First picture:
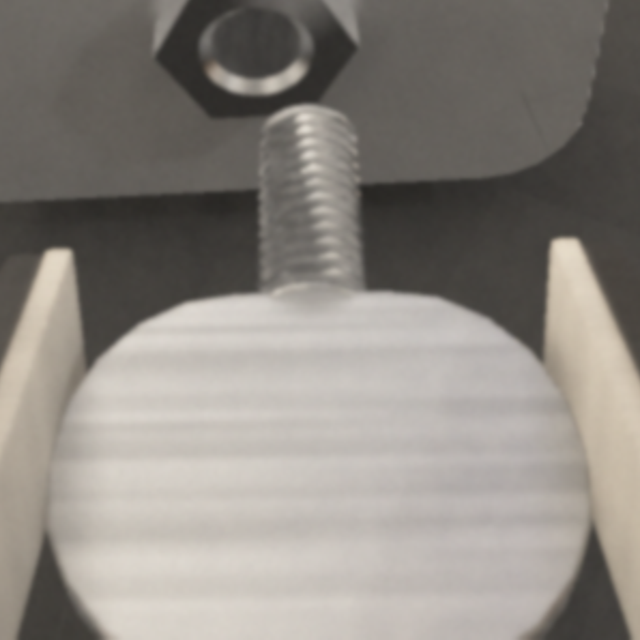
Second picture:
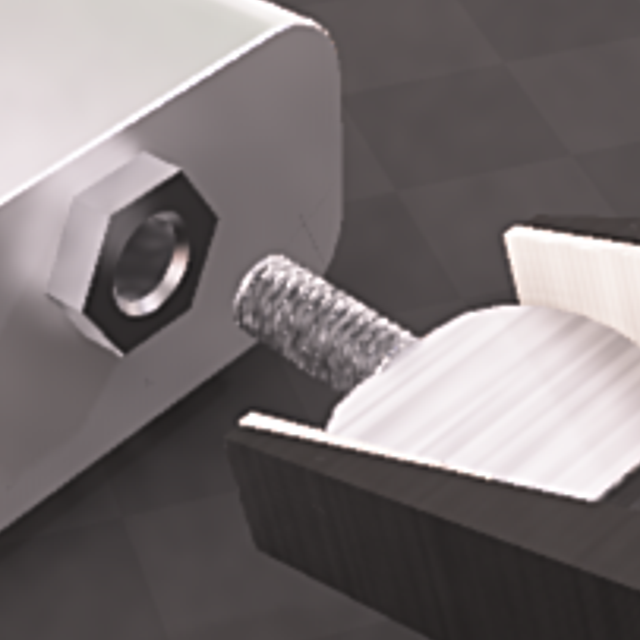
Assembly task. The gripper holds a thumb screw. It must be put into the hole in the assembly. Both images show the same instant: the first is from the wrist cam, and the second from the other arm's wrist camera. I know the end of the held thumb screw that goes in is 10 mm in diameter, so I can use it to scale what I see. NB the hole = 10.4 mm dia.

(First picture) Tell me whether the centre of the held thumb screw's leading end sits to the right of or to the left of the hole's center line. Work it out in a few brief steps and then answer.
Leading end at (307, 135), hole at (256, 52)
Gap along the axis ≈ 12.3 mm
Pushed straight in, it lands at (301, 57)
Its miss has a component of 45.2 px to the right
Scale that way ≈ 8.93 px/mm
Offset = 45.2 / 8.93 = 5.1 mm
Answer: right
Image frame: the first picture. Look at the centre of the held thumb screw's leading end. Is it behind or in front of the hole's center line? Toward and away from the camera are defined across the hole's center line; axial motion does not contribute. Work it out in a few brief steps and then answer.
The first picture: leading end at (307, 135), hole at (256, 52)
The second picture: leading end at (261, 291), hole at (151, 264)
Let g be the gap along the axis, d the offset away from the first picture's camera, and s the offset to the right in the first picture
s ≈ 5.1 mm
In the first picture it looks 8.7 mm out along the axis: 0.65 g + 0.76 d - 0.03 s = 8.7
In the second picture it looks -2.9 mm across the axis (down is positive): 0.69 d - 0.73 s = -2.9
Solving: g = 12.2 mm, d = 1.2 mm
Answer: behind
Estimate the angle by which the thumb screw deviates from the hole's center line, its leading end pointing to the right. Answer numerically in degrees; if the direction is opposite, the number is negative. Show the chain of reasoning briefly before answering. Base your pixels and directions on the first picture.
Leading end at (307, 135)
30 mm back along its center line: (315, 418)
If it were straight, that would be at (328, 402)
The difference has a component of 13.3 px to the left
At about 12.36 px/mm, that's 13.3 / 12.36 = 1.1 mm
Its rear end leans asin(1.1 / 30) = 2° that way, so its leading end points to the right
Answer: +2
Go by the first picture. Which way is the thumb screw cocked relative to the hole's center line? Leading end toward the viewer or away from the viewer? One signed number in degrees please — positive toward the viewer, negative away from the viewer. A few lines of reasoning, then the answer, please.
If it were straight, the thumb screw would be seen about 45° from end-on
It's seen about 50° from end-on
Its rear end leans 50 - 45 = 5° away from the viewer, so its leading end points toward the viewer
Answer: +5
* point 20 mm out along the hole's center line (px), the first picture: (259, 186)
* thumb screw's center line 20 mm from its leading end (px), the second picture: (394, 375)
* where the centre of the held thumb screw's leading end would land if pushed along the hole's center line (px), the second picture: (182, 251)
